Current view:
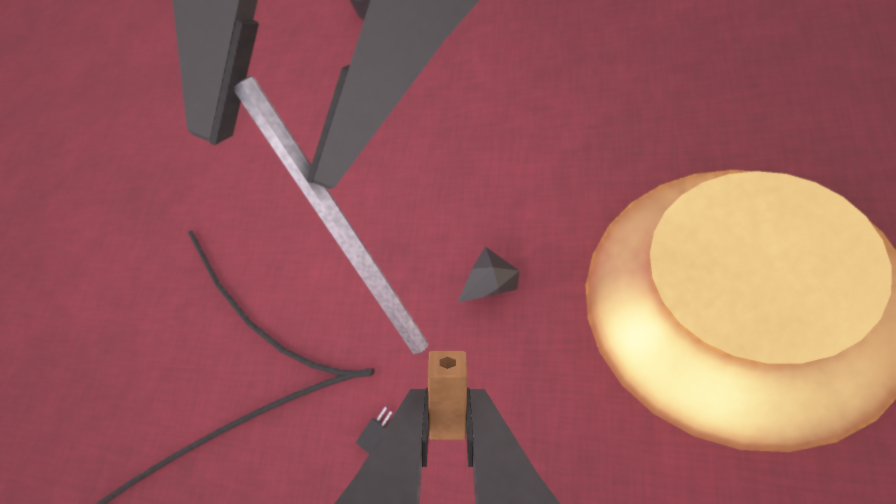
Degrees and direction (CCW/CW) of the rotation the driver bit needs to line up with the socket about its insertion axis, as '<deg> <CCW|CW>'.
11 CW
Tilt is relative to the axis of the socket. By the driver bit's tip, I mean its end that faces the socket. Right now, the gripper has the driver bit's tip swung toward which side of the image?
Right
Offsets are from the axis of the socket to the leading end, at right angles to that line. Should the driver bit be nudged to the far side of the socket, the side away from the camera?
Yes
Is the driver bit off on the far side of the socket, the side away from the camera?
No
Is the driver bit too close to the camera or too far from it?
Too close
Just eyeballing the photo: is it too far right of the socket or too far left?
It's too far left.
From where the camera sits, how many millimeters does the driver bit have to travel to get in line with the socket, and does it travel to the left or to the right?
6.8 mm, to the right
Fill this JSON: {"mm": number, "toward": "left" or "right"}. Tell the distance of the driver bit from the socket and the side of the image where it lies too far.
{"mm": 6.8, "toward": "left"}
